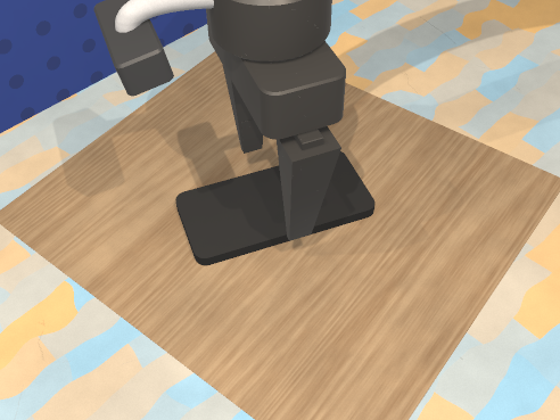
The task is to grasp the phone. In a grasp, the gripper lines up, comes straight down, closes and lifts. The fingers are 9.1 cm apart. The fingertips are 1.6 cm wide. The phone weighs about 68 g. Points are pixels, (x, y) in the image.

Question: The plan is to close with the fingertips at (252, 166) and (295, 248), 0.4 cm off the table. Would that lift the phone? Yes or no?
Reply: Yes
